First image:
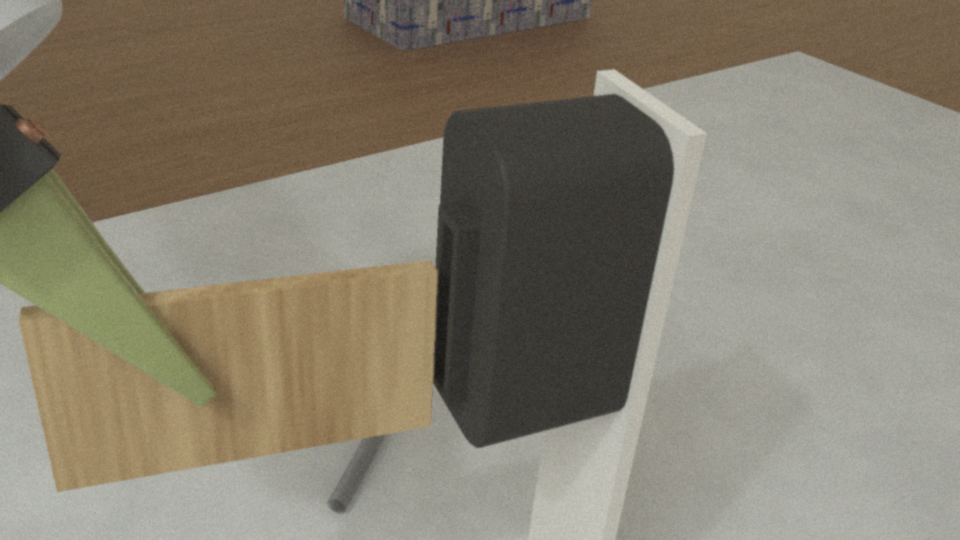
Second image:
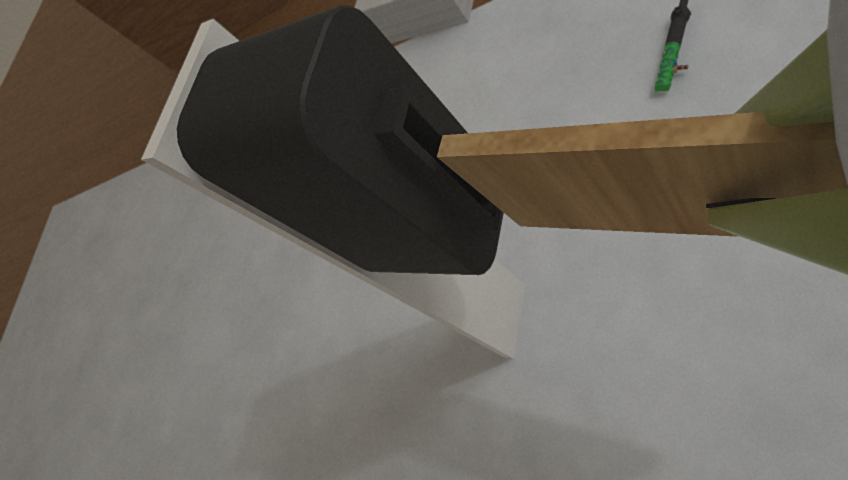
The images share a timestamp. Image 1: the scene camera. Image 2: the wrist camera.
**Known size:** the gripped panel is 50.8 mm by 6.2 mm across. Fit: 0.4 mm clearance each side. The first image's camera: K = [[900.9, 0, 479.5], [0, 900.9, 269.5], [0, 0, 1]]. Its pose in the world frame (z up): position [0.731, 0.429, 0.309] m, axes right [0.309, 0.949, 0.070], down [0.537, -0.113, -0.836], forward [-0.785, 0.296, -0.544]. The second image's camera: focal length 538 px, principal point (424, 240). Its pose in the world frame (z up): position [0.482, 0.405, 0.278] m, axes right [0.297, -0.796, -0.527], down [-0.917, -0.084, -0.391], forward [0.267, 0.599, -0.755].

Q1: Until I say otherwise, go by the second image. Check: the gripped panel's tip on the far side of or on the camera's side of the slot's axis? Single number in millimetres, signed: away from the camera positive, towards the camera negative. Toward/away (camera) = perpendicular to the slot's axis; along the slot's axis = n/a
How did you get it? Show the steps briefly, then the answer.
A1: The second image: tip at (485, 186), slot at (457, 167)
The first image: tip at (431, 346), slot at (442, 309)
Let g be the gap along the axis, d the offset away from the second image's camera, and s the offset downward in the second image
s ≈ 6.0 mm
In the second image it looks 7.6 mm out along the axis: 0.86 g + 0.51 d - 0.01 s = 7.6
In the first image it looks 9.3 mm across the axis (down is positive): 0.99 d - 0.12 s = 9.3
Solving: g = 2.9 mm, d = 10.1 mm
=> +10.1

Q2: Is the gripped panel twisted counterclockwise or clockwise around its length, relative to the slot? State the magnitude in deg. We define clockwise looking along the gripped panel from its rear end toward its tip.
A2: Counterclockwise, 4°

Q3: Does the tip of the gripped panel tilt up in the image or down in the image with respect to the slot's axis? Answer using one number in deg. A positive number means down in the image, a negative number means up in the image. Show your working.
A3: Tip at (485, 186)
50 mm back along its center line: (667, 185)
If it were straight, that would be at (669, 172)
The difference has a component of 12.9 px down in the image
At about 4.2 px/mm, that's 12.9 / 4.2 = 3.1 mm
Its rear end leans asin(3.1 / 50) = 4° that way, so its tip points up in the image
=> -4

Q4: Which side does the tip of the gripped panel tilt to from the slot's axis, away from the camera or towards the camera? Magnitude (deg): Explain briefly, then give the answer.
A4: If it were straight, the gripped panel would be seen about 62° from end-on
It's seen about 59° from end-on
Its rear end leans 62 - 59 = 3° towards the camera, so its tip points away from the camera
=> Away, 3°

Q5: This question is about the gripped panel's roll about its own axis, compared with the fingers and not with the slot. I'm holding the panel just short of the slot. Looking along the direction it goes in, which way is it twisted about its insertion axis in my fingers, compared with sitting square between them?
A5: Clockwise

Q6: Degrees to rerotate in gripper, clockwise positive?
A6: -19°
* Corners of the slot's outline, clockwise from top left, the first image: (442, 219), (453, 233), (443, 391), (434, 375)
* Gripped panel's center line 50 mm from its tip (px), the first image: (244, 373)
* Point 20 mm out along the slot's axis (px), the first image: (371, 323)
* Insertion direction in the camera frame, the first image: [0.91, -0.17, 0.37]
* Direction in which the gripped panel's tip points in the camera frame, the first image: [0.94, -0.11, 0.32]
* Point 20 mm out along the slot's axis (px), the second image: (523, 160)
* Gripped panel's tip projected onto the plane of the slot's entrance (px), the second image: (476, 186)
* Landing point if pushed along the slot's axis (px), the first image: (441, 344)
